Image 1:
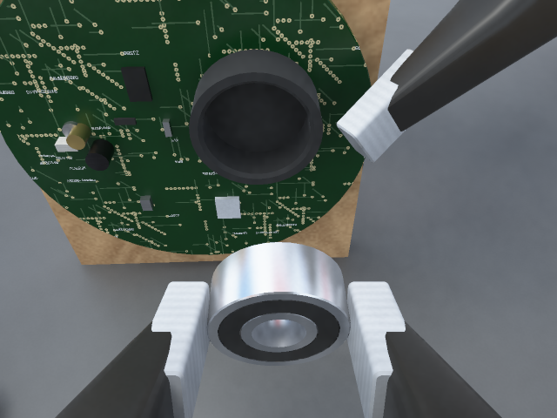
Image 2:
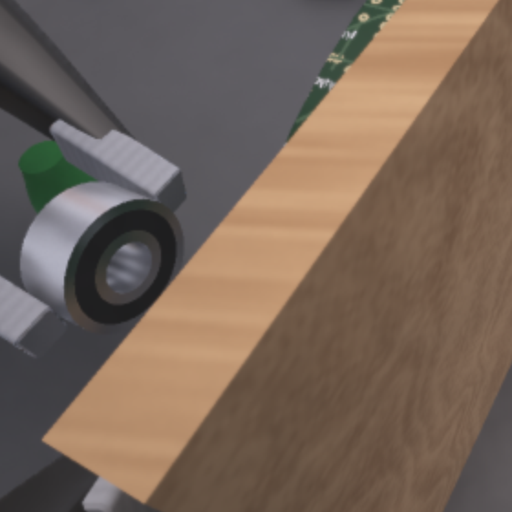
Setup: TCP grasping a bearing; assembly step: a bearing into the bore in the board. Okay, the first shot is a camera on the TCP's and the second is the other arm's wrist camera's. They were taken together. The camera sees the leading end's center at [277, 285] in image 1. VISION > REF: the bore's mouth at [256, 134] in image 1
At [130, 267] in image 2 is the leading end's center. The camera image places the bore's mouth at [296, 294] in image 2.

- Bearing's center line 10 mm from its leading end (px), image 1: [278, 322]
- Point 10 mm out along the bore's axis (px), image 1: [256, 155]
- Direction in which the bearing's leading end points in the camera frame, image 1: [-0.03, -0.70, 0.71]
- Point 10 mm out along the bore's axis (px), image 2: [253, 275]
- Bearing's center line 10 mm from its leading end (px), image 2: [97, 252]
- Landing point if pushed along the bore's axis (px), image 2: [299, 345]
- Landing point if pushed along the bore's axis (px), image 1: [273, 166]
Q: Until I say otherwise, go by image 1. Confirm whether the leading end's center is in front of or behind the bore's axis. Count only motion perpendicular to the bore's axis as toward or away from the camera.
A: Behind
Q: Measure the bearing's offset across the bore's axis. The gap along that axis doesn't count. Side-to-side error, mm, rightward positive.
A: 5 mm
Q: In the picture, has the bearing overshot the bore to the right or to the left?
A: It has overshot to the right.
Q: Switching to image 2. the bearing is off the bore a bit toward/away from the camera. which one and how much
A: away, 10 mm
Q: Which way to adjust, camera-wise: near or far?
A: Near.
